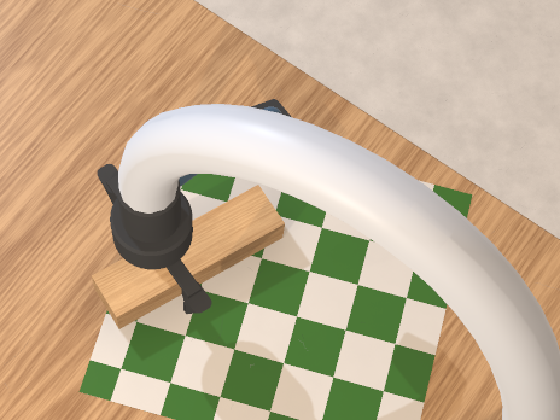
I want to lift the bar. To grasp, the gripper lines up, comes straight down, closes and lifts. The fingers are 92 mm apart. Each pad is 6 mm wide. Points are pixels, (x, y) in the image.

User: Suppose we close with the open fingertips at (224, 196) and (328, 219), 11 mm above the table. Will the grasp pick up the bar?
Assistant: No.
